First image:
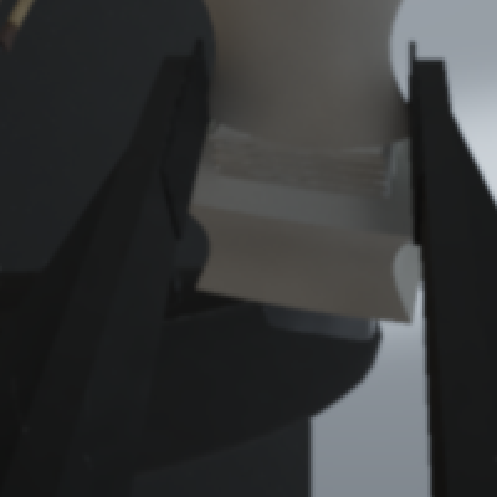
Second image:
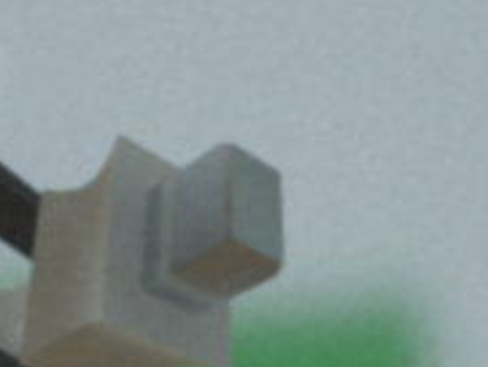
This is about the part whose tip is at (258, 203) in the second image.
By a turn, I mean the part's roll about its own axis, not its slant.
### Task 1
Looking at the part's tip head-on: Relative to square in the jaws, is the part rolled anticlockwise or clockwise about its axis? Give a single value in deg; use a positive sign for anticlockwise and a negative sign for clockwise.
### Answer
10
